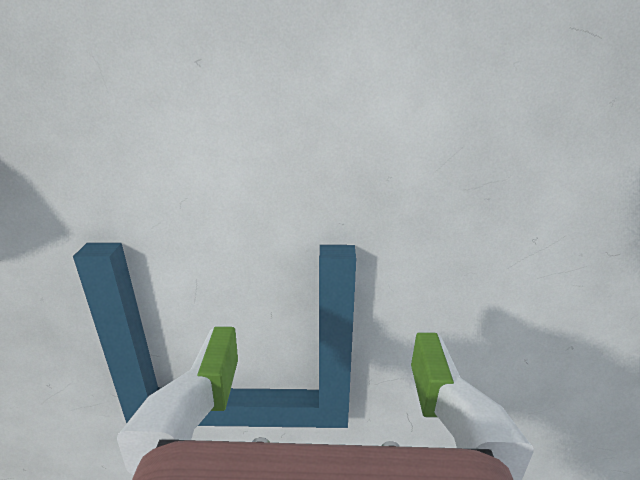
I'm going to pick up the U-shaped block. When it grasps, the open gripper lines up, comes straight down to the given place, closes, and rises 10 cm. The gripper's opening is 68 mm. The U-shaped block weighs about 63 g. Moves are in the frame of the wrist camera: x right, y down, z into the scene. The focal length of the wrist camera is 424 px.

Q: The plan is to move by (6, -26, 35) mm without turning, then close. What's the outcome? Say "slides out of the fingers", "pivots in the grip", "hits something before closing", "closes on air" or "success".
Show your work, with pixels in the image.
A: Open fingertips: (265, 270) and (410, 274)
Their height above the table: 8 mm
Way in: clear.
The fingers overlap it by 5 mm from their tips.
Width at the pads: 16 mm
Once gripped, the pads press on it head-on.
Weight: about 63 g
Center of mass: (232, 363), 82 mm horizontally from the middle of where it's gripped
The pads can hold that.
Answer: success
